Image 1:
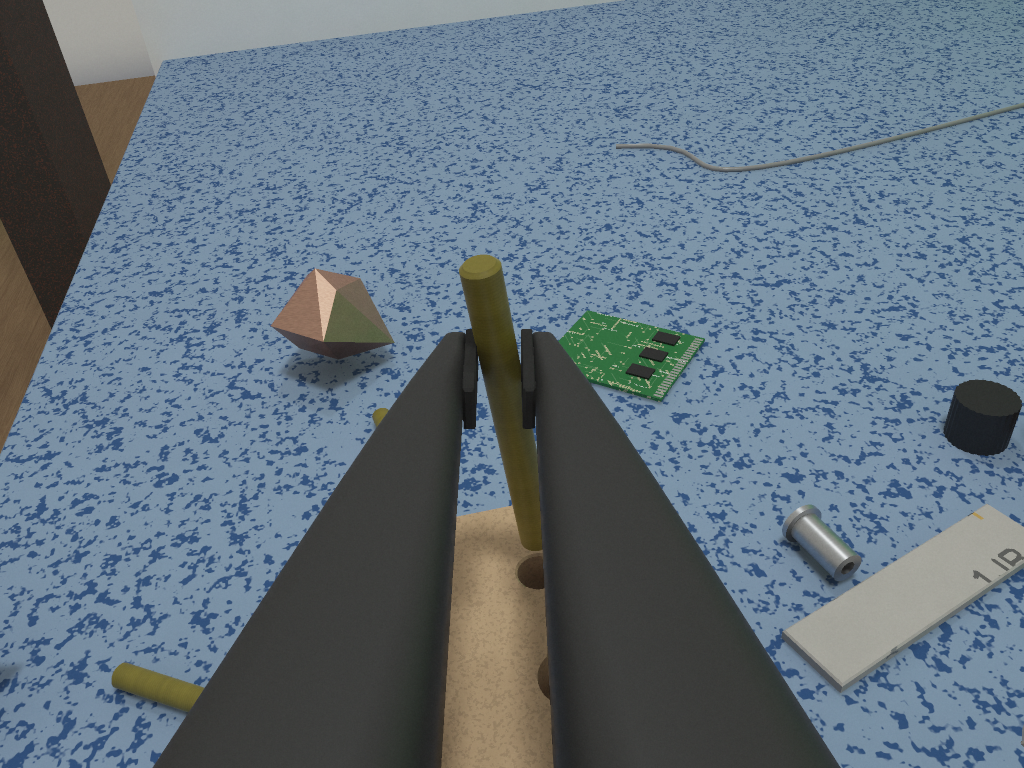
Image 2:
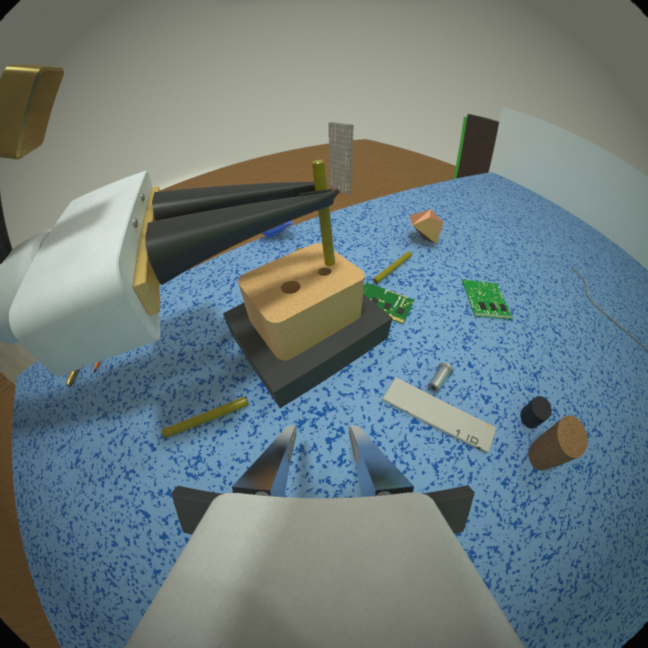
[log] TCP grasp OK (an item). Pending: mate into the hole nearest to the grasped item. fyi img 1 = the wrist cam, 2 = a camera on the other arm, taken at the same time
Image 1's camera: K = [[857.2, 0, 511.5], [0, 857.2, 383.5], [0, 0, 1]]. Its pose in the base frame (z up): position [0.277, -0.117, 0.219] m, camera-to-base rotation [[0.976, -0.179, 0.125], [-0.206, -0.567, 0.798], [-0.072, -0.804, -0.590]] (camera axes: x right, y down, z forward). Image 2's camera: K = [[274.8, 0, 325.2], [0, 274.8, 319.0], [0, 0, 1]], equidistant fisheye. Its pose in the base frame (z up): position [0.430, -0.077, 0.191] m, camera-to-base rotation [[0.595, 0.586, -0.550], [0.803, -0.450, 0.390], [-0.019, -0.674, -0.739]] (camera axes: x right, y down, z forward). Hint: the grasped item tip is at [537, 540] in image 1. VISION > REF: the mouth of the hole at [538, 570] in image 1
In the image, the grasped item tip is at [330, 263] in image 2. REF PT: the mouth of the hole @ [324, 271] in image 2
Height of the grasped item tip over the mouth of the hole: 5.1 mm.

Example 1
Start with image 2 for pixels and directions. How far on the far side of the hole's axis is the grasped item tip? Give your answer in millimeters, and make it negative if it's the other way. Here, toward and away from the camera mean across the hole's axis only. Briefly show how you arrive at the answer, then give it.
Image 2: tip at [330, 263], hole at [324, 271]
Image 1: tip at [537, 540], hole at [538, 570]
Let g be the gap along the axis, d the offset away from image 2's camera, and s the offset to the right in image 2
s ≈ 4.3 mm
In image 2 it looks 5.1 mm out along the axis: 0.79 g + 0.61 d - 0.01 s = 5.1
In image 1 it looks 0.3 mm across the axis (right is positive): -0.9 d + 0.44 s = 0.3
Solving: g = 5.1 mm, d = 1.8 mm
Answer: +1.8
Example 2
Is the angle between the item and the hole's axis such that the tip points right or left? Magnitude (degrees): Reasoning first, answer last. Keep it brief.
Tip at [330, 263]
50 mm back along its center line: [322, 198]
If it were straight, that would be at [329, 200]
The difference has a component of 6.8 px left
At about 1.61 px/mm, that's 6.8 / 1.61 = 4.2 mm
Its upper end leans asin(4.2 / 50) = 5° that way, so its tip points right
Answer: 5 degrees right
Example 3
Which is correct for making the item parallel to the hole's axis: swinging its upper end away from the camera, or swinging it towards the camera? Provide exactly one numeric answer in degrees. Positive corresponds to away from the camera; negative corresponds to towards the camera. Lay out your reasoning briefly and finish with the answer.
If it were straight, the item would be seen about 54° from end-on
It's seen about 57° from end-on
Its upper end leans 57 - 54 = 3° away from the camera, so its tip points towards the camera
Answer: -3
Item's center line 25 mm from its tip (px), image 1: [521, 464]
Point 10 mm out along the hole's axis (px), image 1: [536, 540]
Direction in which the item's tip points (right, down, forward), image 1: [0.15, 0.76, 0.63]
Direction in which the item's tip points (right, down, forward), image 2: [0.10, 0.71, 0.70]
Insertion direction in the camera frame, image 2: [0.02, 0.67, 0.74]
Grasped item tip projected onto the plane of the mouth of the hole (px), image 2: [330, 269]
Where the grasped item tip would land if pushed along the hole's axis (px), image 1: [538, 555]
